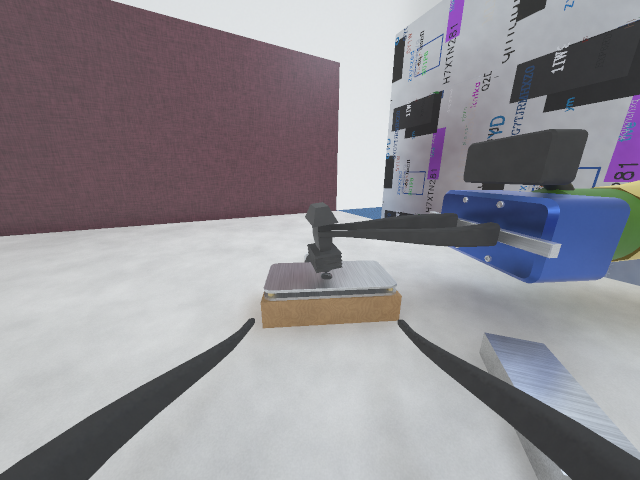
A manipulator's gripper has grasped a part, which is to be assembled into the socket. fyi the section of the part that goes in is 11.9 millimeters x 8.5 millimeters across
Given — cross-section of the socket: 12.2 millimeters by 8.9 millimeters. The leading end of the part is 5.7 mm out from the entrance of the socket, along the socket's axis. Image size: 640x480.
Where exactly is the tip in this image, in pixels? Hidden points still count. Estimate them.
(325, 268)

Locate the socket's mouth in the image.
(326, 276)

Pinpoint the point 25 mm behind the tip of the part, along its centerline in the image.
(322, 240)

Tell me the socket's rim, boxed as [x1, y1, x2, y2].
[320, 272, 332, 279]

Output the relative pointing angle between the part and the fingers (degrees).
96

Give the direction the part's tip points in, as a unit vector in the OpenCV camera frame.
[0.09, 0.92, 0.38]

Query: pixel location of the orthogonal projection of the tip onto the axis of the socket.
(326, 269)

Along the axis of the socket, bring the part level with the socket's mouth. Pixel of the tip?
(325, 275)

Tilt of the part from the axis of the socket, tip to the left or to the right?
right

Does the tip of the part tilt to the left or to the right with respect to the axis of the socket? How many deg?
5 degrees right

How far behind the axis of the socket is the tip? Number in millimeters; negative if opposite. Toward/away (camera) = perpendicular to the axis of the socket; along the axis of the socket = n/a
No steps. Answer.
1.4

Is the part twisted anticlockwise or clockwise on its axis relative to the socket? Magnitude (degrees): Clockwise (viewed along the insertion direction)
Unclear from this view: somewhere between 3 degrees clockwise and 30 degrees anticlockwise. I'd look again from closer, or from another side.

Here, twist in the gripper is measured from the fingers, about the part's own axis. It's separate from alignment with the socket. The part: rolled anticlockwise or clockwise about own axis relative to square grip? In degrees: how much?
Unclear from this view: probably between 7 degrees clockwise and 25 degrees anticlockwise. A closer look or another angle would help.

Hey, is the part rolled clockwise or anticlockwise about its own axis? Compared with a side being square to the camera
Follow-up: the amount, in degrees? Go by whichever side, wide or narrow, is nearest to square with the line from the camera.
Hard to tell from this view: probably between 12 degrees clockwise and 21 degrees anticlockwise. A closer look or another angle would help.

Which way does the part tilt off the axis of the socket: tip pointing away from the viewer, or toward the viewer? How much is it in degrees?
7 degrees away

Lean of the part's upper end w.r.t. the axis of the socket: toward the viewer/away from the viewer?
toward

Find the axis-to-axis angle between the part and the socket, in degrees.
9
